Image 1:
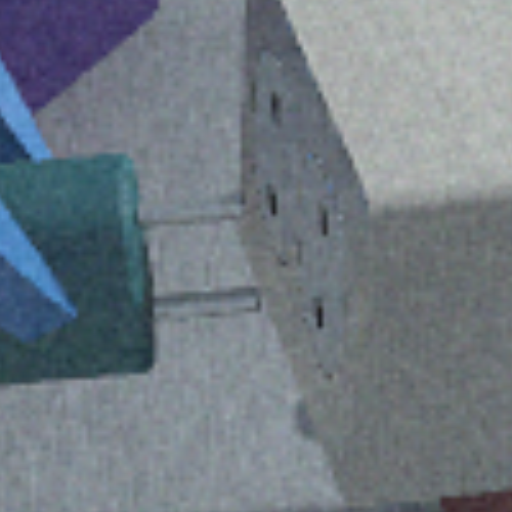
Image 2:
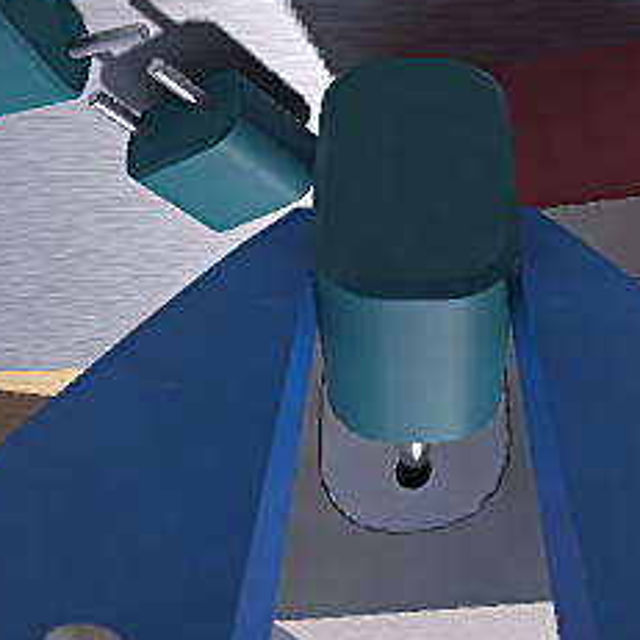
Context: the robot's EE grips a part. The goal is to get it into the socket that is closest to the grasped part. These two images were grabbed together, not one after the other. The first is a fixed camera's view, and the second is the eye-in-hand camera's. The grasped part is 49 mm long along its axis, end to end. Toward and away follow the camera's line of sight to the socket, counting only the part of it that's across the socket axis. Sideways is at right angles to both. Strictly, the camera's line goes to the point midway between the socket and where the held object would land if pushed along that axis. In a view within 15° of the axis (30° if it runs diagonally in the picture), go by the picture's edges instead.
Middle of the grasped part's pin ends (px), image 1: [252, 252]
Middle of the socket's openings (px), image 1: [321, 266]
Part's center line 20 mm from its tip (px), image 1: [130, 263]
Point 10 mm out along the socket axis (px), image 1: [261, 273]
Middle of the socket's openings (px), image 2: [412, 410]
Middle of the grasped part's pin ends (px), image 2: [414, 394]
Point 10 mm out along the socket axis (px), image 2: [397, 384]
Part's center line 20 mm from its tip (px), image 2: [414, 313]
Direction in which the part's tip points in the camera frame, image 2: [0.00, 0.67, 0.74]
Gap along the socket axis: 10.8 mm
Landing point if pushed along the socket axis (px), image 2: [430, 422]
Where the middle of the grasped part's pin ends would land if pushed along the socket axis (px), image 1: [317, 245]

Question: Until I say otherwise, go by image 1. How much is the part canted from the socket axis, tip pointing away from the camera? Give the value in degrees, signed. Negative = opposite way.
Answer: -15

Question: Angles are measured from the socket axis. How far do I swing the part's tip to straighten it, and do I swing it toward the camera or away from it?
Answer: 15°, away from the camera

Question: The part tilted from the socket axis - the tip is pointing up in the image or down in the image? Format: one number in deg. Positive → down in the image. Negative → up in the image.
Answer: 1
